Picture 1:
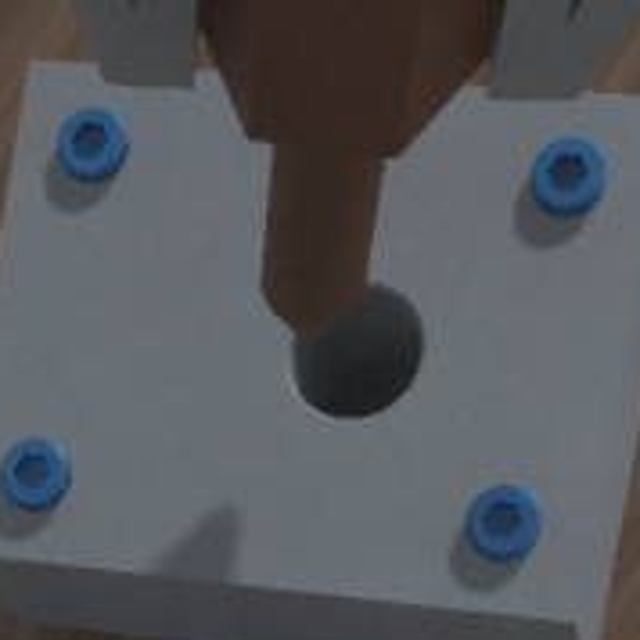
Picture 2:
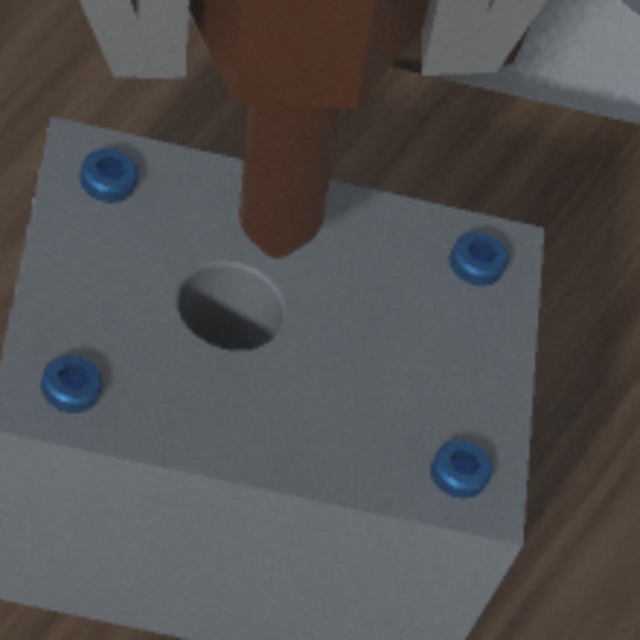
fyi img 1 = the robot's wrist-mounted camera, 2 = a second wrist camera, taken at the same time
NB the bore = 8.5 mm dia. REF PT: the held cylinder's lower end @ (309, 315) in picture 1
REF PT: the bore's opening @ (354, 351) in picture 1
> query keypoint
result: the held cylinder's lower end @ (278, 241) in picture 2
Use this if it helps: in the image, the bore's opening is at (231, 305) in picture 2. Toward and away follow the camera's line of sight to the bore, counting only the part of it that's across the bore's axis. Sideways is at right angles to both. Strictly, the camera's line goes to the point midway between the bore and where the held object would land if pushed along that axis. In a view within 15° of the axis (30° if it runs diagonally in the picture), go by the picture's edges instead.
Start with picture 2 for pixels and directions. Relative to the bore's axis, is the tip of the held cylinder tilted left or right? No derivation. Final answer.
Right

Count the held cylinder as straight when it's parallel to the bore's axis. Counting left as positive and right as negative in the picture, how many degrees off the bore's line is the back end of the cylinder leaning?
7°

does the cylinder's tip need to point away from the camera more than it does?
no

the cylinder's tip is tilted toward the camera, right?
no
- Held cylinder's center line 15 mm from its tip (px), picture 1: (326, 169)
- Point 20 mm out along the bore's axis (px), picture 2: (299, 108)
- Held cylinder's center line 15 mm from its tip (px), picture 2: (292, 121)
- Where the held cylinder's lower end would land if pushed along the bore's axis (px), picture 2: (254, 307)
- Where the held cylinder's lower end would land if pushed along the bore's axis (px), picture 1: (325, 353)
